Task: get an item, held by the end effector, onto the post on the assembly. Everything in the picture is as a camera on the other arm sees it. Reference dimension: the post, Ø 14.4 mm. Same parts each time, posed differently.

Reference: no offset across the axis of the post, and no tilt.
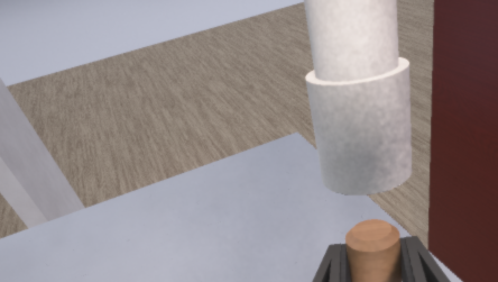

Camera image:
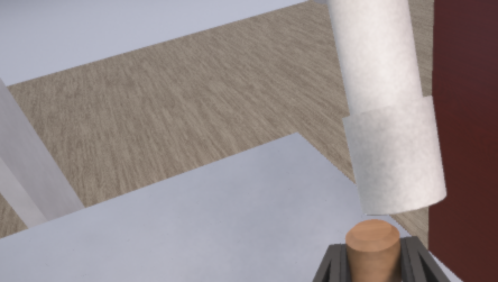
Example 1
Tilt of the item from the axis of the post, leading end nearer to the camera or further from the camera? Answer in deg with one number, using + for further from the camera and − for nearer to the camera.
-18
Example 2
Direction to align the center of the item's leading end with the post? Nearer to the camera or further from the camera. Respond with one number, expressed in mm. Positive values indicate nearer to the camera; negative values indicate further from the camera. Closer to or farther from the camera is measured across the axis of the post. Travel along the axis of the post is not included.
2.3

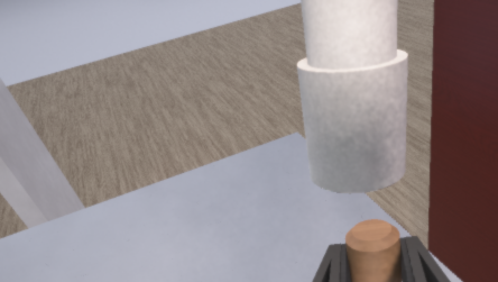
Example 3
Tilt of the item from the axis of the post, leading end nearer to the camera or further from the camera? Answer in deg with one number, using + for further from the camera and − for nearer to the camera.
-1
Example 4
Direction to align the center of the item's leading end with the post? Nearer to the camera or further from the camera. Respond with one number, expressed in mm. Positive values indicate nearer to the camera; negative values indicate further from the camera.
-4.9

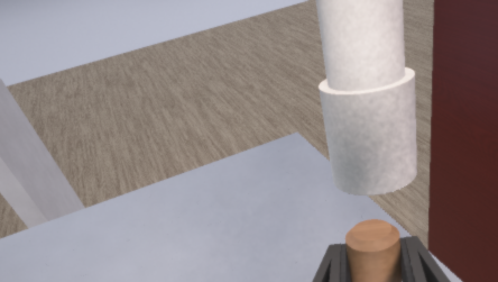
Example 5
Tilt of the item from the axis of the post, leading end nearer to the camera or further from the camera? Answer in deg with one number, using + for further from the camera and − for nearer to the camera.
0
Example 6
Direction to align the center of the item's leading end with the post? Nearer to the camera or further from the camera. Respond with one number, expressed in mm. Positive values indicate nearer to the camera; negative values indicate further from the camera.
6.8

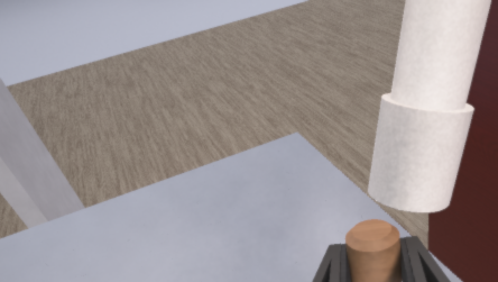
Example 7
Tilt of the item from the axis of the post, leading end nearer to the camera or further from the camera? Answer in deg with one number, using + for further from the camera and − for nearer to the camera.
-6
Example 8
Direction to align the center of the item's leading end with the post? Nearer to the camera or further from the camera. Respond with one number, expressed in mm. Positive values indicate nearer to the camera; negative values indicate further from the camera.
6.9

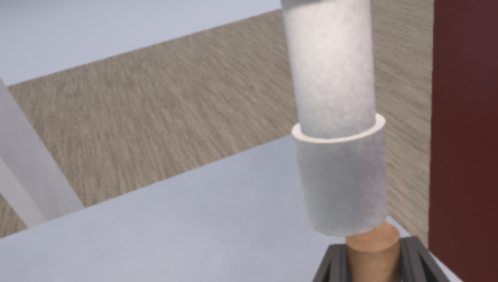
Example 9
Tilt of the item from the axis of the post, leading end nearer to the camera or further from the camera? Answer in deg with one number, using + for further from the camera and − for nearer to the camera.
-1
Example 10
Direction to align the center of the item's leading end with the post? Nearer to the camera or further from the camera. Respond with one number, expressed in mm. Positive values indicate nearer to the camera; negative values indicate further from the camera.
2.5

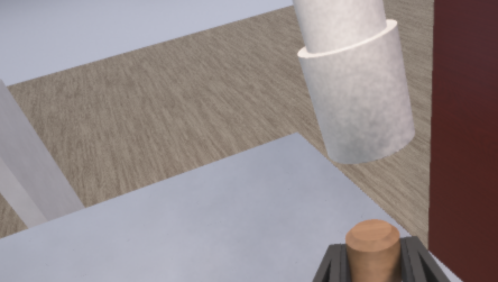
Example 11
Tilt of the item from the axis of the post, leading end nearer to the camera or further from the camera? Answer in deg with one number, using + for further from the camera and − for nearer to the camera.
2
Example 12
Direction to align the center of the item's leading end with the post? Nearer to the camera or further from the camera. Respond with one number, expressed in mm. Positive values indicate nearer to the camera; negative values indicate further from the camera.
5.8

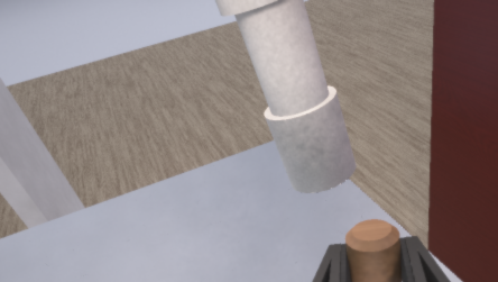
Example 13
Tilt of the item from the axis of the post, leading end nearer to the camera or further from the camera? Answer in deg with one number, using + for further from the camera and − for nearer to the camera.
3
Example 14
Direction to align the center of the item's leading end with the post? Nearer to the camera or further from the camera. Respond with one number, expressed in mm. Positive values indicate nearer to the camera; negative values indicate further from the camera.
31.3
